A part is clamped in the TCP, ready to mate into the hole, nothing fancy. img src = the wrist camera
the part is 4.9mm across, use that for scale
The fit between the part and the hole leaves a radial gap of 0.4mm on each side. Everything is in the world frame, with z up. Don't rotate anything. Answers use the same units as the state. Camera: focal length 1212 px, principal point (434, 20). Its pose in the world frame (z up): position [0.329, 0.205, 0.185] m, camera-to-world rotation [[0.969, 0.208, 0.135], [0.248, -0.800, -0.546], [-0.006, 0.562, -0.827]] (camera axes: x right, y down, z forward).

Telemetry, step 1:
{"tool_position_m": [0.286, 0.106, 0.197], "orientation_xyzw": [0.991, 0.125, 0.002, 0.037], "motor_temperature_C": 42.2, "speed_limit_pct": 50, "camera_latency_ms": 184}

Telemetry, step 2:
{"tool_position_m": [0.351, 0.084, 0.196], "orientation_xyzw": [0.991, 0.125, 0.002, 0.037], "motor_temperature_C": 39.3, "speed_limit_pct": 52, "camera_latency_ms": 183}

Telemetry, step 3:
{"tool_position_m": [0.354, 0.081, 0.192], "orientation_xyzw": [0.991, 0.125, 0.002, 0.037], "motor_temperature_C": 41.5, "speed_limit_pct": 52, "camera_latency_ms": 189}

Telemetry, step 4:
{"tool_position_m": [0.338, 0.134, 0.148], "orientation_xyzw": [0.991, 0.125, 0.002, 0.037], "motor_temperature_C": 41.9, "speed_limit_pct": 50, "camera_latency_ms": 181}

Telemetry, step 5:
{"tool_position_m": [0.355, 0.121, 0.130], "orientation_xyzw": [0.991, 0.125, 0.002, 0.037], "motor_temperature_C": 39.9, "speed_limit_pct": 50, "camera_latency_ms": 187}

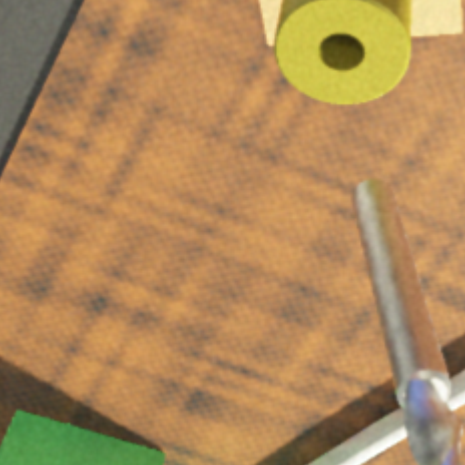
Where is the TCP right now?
[0.355, 0.121, 0.130]
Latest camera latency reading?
187 ms
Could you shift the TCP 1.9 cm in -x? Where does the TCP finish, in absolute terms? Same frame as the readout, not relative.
[0.336, 0.121, 0.130]
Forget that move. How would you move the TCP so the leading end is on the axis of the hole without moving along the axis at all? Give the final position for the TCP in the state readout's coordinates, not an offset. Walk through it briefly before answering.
Now at [0.355, 0.121, 0.130]
Move by [-0.006, 0.007, 0.000]
x: 0.355 - 0.006 = 0.349
y: 0.121 + 0.007 = 0.128
z: 0.130 + 0.000 = 0.130
Answer: [0.349, 0.128, 0.130]
